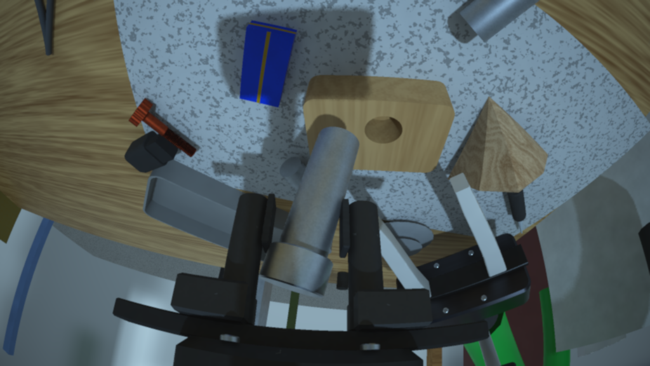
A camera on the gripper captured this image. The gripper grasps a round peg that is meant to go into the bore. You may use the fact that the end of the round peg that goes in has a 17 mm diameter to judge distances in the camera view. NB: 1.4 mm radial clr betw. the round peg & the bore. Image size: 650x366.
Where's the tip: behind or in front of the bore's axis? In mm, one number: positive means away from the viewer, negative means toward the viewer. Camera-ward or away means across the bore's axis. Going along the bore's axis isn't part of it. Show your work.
Tip at (338, 140), bore at (383, 130)
Gap along the axis ≈ 27.8 mm
Pushed straight in, it lands at (342, 98)
Its miss has a component of 31.6 px toward the viewer
Scale that way ≈ 1.52 px/mm
Offset = 31.6 / 1.52 = 20.8 mm
=> -20.8
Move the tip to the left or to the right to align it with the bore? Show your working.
Tip at (338, 140), bore at (383, 130)
Gap along the axis ≈ 27.8 mm
Pushed straight in, it lands at (342, 98)
Its miss has a component of 41.1 px to the left
Scale that way ≈ 2.03 px/mm
Offset = 41.1 / 2.03 = 20.2 mm
=> right
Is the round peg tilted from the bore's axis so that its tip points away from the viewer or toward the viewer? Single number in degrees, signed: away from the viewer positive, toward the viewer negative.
-6
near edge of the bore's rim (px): (384, 116)
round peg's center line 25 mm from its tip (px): (321, 195)
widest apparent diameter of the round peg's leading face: 42 px
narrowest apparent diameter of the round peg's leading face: 25 px
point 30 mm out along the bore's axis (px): (386, 177)
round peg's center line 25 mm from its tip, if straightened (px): (334, 193)
